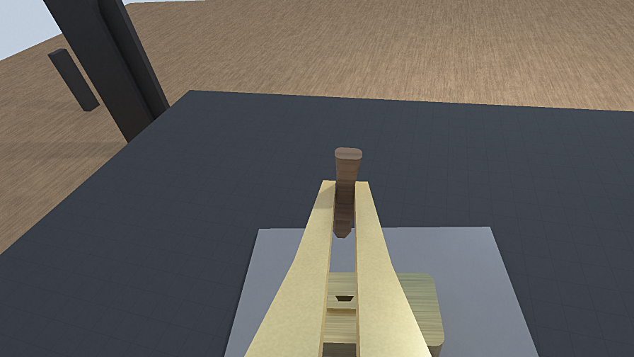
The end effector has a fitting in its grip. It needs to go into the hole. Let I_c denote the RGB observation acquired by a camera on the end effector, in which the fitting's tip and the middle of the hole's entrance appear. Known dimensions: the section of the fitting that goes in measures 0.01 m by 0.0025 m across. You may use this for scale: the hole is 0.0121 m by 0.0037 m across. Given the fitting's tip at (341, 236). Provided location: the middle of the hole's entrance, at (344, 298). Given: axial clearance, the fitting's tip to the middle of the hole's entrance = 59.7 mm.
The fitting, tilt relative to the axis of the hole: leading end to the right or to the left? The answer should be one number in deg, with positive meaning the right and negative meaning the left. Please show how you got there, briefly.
Leading end at (341, 236)
50 mm back along its center line: (347, 163)
If it were straight, that would be at (333, 163)
The difference has a component of 14.2 px to the right
At about 2.34 px/mm, that's 14.2 / 2.34 = 6.1 mm
Its back end leans asin(6.1 / 50) = 7° that way, so its leading end points to the left
Final answer: -7

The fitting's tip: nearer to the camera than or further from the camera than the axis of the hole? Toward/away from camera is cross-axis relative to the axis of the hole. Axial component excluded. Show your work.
Leading end at (341, 236), hole at (344, 298)
Gap along the axis ≈ 59.7 mm
Pushed straight in, it lands at (347, 295)
Its miss has a component of 2.8 px further from the camera
Scale that way ≈ 1.45 px/mm
Offset = 2.8 / 1.45 = 1.9 mm
Final answer: Further

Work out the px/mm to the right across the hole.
1.6

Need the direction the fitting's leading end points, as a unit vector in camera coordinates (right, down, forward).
[-0.02, 0.75, 0.67]

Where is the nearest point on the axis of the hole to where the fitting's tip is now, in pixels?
(337, 240)
